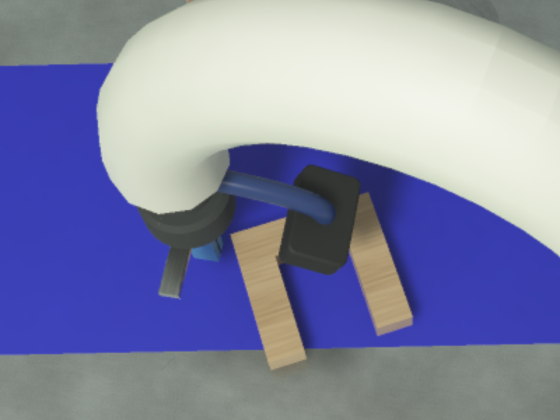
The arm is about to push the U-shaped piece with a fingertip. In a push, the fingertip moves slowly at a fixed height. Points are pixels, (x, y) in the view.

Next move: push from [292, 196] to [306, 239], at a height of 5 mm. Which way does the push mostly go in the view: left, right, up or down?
down

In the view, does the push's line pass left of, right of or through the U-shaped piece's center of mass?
Through it

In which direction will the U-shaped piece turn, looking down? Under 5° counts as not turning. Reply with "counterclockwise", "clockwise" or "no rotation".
no rotation
